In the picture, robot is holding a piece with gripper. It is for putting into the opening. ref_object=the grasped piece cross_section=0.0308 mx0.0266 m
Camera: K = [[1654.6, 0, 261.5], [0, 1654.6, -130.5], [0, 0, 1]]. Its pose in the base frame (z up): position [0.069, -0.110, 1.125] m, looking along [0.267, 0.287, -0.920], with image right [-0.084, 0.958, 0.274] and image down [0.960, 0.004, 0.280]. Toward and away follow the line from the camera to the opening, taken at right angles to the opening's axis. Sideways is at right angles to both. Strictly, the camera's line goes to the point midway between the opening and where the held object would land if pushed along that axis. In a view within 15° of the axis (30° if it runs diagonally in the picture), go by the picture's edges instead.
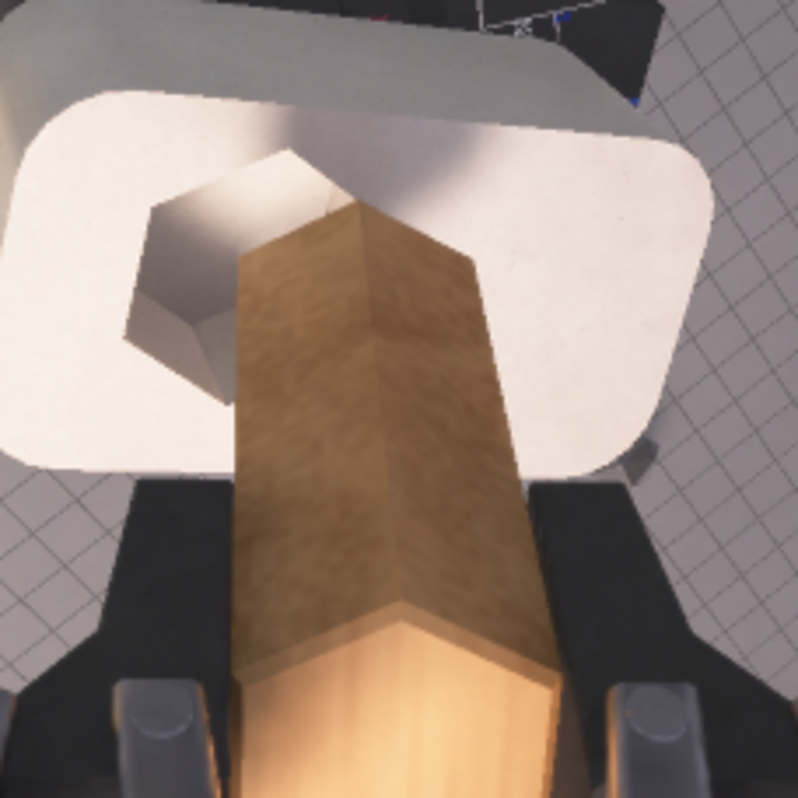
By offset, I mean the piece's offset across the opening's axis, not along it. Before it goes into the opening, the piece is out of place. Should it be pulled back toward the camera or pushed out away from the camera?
Pushed out

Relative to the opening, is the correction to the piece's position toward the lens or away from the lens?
Away from the lens

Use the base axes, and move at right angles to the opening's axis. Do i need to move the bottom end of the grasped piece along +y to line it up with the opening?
no

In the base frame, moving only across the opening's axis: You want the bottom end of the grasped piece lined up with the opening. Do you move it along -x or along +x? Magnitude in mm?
5 mm +x

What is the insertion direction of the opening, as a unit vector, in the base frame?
[0.00, 0.00, -1.00]

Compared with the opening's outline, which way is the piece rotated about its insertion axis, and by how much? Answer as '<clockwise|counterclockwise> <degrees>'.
counterclockwise 13

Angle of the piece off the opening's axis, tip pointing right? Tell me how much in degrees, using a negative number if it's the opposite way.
16

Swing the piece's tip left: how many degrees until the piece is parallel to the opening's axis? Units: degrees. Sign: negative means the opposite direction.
16
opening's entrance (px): (256, 280)
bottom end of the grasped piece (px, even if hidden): (353, 309)
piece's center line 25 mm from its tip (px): (366, 460)
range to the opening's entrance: 21.1 cm
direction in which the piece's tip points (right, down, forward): [0.00, -0.36, 0.93]
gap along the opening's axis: 17 mm
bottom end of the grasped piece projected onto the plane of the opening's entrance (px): (309, 238)
